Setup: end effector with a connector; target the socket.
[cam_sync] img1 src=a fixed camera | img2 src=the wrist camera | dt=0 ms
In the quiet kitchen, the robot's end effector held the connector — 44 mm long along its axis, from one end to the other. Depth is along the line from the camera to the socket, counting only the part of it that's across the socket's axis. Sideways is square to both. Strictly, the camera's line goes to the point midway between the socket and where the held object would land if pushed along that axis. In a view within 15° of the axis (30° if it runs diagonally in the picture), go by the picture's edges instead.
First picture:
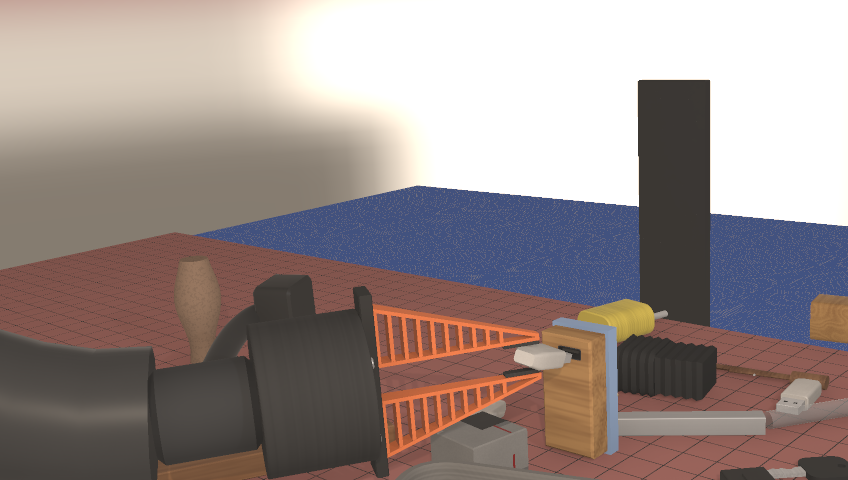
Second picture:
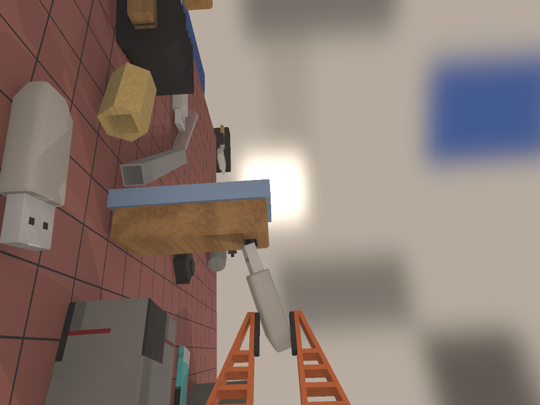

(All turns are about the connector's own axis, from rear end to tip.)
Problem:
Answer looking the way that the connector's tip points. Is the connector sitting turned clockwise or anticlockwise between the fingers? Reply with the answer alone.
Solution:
Clockwise
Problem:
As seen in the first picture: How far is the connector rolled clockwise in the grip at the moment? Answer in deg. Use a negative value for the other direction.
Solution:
11.6
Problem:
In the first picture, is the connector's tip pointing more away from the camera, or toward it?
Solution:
Away
